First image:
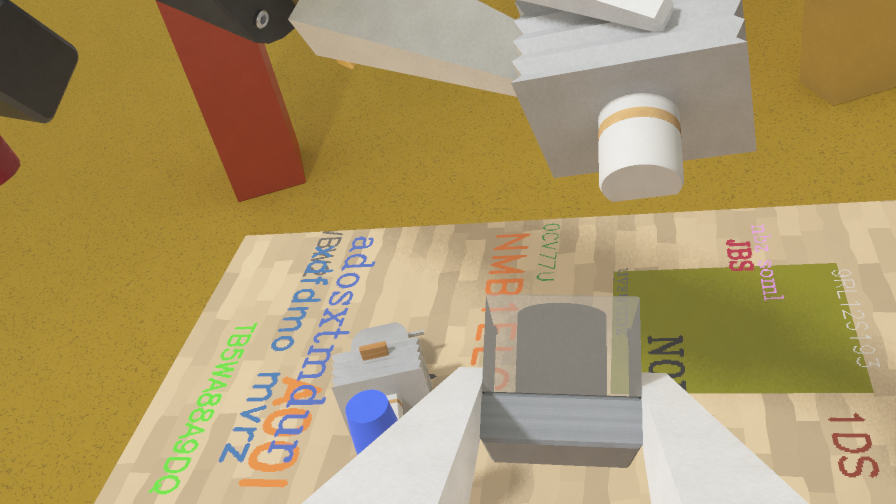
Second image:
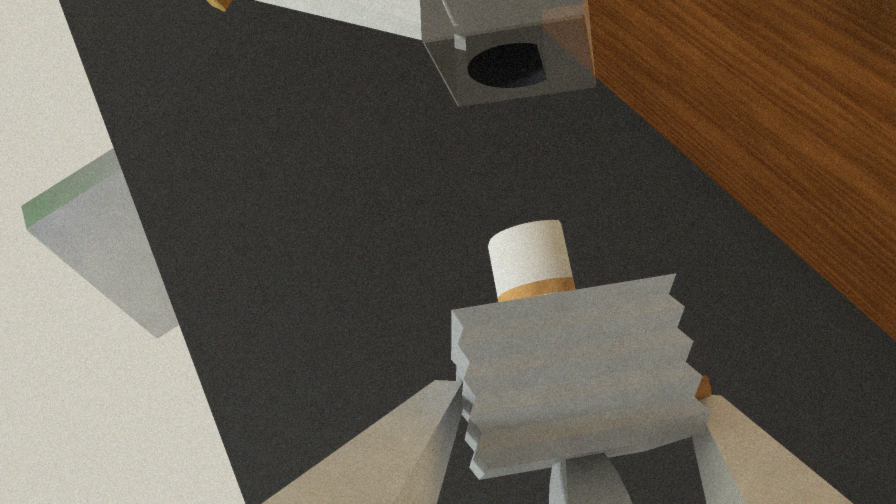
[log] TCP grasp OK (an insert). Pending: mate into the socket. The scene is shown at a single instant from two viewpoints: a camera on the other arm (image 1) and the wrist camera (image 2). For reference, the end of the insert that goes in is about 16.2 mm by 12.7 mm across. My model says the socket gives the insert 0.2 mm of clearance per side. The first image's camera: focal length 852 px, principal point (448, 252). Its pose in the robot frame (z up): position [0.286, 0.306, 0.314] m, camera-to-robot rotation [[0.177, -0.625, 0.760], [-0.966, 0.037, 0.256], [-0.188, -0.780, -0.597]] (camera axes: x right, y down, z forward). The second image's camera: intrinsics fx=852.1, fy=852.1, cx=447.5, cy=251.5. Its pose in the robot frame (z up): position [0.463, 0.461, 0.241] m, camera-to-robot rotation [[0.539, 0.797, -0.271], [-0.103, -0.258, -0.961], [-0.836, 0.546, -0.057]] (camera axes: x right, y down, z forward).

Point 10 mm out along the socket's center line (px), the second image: (518, 119)
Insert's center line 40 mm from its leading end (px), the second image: (576, 457)
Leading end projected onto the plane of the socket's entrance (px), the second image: (521, 103)
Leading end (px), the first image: (641, 186)
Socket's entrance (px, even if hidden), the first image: (561, 316)

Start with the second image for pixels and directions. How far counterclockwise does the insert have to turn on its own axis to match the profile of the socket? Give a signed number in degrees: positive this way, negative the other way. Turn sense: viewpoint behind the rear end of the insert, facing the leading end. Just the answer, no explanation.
14

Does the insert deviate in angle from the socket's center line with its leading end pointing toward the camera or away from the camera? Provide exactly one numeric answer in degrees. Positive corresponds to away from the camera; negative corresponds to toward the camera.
1

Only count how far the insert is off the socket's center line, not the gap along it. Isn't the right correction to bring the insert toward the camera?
Yes

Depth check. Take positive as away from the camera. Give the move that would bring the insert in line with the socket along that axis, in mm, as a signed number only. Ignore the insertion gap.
-15
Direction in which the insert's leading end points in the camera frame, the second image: [-0.16, -0.94, 0.29]

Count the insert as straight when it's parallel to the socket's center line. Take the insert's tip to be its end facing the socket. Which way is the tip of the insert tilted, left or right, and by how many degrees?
Left, 7 degrees

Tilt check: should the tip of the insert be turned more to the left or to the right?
right
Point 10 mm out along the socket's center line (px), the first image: (562, 265)
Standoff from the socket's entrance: 26 mm
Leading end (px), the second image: (530, 235)
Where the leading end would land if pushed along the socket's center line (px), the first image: (644, 316)
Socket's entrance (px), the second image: (514, 66)
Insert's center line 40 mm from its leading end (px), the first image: (635, 30)

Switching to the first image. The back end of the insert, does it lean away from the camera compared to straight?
Yes

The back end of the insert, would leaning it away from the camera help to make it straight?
No
